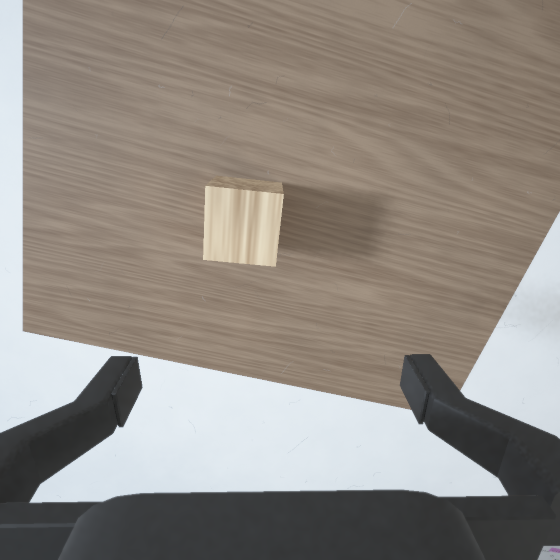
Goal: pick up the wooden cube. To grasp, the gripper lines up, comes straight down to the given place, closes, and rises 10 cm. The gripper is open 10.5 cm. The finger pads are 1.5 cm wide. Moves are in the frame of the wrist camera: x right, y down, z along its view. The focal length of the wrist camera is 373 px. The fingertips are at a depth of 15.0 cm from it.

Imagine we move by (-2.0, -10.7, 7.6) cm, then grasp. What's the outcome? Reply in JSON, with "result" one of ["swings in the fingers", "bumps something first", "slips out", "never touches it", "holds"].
{"result": "never touches it"}
